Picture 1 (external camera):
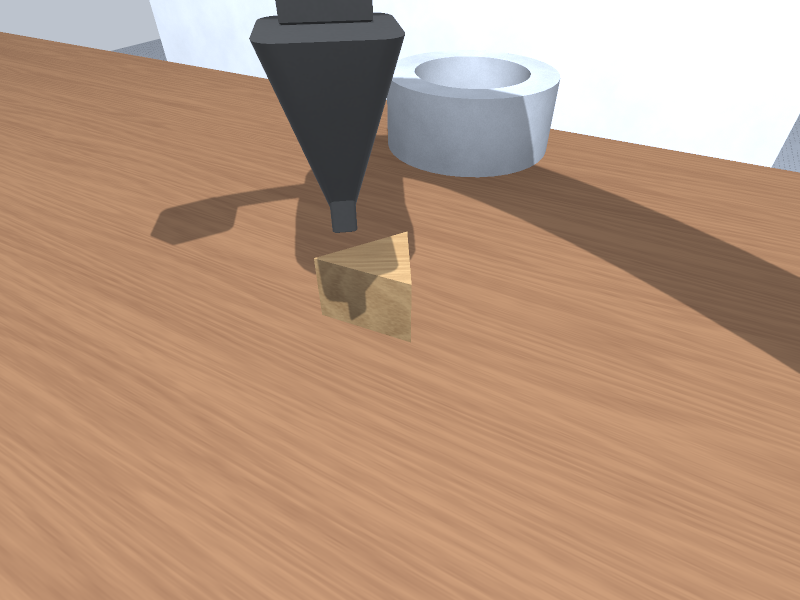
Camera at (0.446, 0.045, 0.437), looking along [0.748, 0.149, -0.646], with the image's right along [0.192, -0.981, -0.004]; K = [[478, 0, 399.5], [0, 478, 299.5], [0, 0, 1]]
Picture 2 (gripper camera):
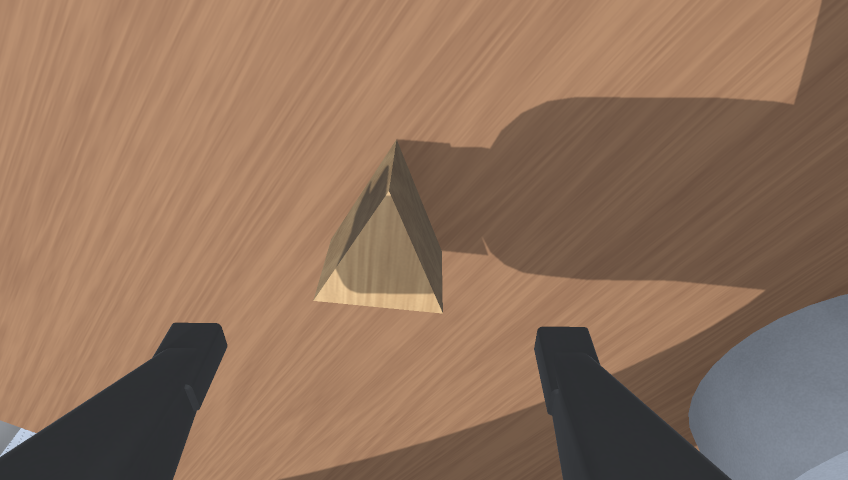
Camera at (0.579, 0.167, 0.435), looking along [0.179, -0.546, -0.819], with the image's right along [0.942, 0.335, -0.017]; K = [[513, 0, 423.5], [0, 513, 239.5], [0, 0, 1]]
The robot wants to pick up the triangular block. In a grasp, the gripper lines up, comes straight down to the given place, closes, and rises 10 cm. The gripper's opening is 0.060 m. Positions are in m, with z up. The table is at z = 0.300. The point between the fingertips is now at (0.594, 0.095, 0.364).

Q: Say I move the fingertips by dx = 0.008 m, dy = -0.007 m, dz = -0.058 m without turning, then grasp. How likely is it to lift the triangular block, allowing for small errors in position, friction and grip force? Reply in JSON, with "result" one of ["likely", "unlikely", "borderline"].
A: {"result": "borderline"}

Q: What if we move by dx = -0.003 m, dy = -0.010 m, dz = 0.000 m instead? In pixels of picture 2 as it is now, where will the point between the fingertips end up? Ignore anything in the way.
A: (353, 364)
